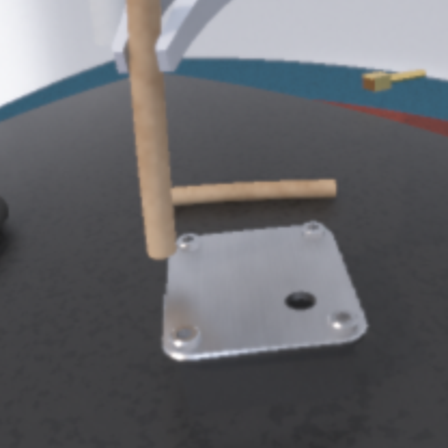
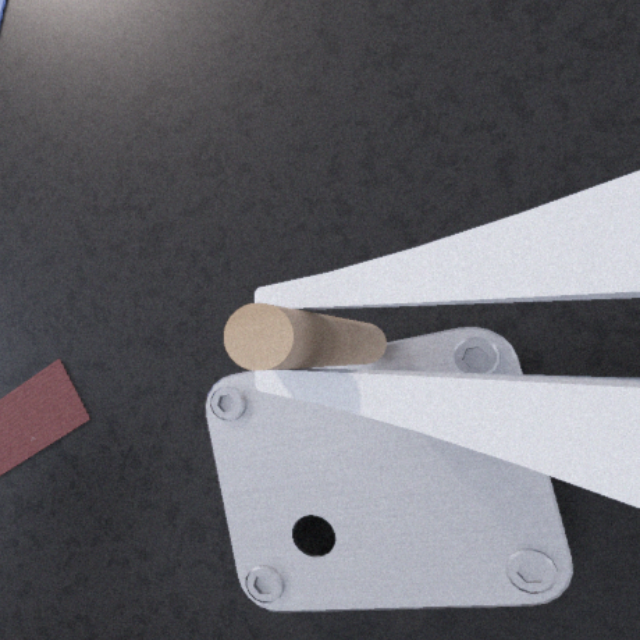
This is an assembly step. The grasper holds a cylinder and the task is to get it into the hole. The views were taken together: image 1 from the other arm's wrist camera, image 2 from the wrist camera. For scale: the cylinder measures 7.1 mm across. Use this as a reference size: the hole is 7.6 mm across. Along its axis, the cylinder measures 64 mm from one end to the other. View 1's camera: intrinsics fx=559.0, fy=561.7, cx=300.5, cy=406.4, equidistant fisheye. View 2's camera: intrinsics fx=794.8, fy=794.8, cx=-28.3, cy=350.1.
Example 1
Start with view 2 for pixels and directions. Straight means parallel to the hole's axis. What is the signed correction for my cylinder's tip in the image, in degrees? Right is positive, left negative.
2°

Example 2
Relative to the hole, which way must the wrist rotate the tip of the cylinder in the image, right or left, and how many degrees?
Right, 2 degrees

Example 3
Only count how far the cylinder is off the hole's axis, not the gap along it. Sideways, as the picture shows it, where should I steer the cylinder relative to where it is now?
Further left

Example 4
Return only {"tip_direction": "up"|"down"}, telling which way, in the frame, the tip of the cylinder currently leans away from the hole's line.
{"tip_direction": "up"}

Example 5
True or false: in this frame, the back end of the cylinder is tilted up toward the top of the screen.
False

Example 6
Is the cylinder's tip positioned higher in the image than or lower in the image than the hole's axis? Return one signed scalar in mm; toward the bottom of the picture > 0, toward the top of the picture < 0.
-34.2
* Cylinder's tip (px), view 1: (162, 251)
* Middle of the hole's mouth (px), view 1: (300, 300)
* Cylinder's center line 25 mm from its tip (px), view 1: (153, 155)
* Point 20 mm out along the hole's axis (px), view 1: (299, 223)
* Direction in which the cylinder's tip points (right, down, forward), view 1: [-0.04, 0.72, 0.70]
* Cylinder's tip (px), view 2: (363, 343)
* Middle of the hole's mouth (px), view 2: (313, 536)
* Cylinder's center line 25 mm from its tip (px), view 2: (333, 341)
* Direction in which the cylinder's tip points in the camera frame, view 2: [0.57, 0.00, 0.82]
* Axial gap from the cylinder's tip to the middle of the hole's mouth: 7.5 mm
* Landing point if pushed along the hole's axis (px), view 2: (372, 346)
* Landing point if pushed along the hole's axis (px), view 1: (167, 276)
